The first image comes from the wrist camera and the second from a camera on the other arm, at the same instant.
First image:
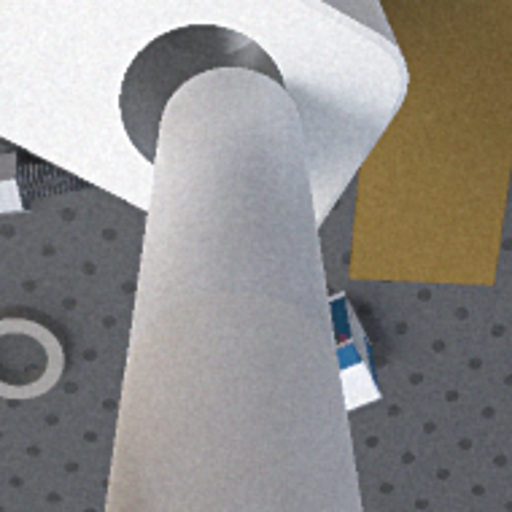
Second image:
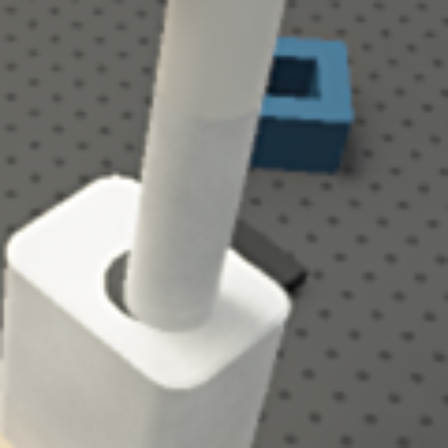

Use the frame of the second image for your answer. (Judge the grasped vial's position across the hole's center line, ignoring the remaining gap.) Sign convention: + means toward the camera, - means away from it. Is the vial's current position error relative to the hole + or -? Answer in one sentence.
The error is +.
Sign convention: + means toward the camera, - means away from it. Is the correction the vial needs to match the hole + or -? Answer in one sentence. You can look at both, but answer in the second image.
The correction is -.
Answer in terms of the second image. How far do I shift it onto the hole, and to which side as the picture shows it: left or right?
3 mm to the left
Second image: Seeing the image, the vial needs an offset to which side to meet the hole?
The left
